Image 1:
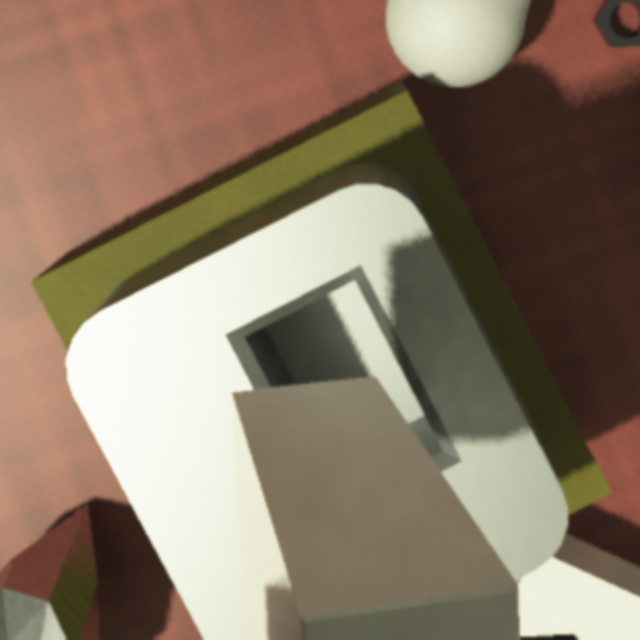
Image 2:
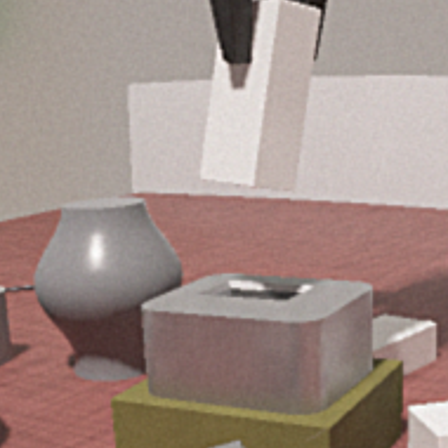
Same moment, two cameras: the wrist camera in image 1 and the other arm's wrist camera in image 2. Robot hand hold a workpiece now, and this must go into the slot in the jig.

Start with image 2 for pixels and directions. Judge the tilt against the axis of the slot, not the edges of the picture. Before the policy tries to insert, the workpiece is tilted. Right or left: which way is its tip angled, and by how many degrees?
Left, 9 degrees
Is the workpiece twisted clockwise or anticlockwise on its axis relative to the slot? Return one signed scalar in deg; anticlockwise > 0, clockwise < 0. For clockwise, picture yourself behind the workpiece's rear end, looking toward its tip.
-24
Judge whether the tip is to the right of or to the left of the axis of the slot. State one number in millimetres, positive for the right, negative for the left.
-2.0
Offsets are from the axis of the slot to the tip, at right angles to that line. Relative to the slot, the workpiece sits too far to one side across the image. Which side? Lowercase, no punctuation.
left
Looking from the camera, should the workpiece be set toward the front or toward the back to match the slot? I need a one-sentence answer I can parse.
It should be set toward the back.
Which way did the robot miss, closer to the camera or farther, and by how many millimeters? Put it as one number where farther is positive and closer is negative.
-3.6 mm
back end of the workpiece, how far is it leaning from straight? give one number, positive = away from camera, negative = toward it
+5°
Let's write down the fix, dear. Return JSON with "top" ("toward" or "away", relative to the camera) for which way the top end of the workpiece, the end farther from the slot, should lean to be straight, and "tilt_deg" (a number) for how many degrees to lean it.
{"top": "toward", "tilt_deg": 5}
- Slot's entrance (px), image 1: (343, 398)
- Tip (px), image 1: (309, 496)
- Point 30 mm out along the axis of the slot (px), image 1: (341, 467)
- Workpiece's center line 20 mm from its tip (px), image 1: (337, 567)
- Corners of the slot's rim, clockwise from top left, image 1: (243, 340), (354, 283), (443, 455), (333, 512)
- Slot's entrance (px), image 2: (256, 290)
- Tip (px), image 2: (246, 185)
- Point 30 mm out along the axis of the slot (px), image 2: (252, 199)
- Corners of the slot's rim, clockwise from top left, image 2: (205, 293), (230, 281), (306, 287), (283, 299)
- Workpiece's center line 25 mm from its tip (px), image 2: (257, 107)
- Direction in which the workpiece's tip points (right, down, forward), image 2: [-0.14, 0.96, 0.23]
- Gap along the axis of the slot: 35.2 mm
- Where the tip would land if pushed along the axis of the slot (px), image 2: (250, 292)
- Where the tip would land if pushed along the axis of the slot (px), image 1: (318, 410)
